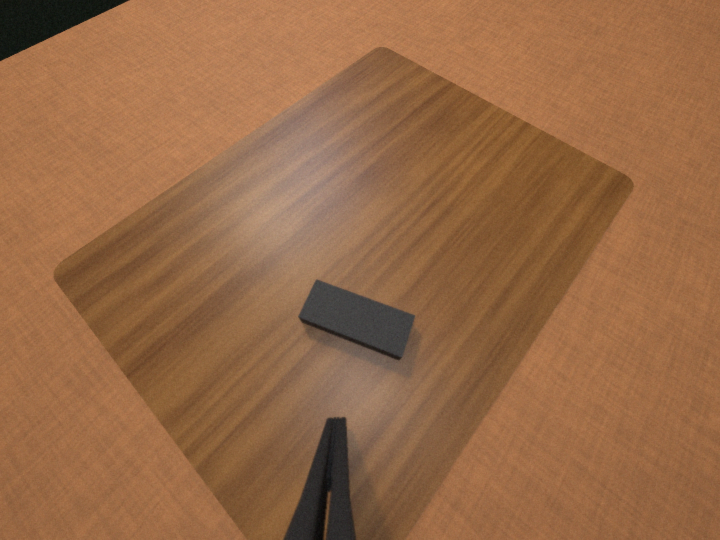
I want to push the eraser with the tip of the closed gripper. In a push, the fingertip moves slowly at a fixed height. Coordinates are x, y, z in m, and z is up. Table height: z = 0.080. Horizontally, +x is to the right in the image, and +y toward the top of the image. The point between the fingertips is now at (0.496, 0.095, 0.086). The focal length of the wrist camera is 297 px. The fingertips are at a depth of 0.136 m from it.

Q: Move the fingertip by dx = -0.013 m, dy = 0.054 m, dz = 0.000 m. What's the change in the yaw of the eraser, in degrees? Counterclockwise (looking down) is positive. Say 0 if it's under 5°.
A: -20
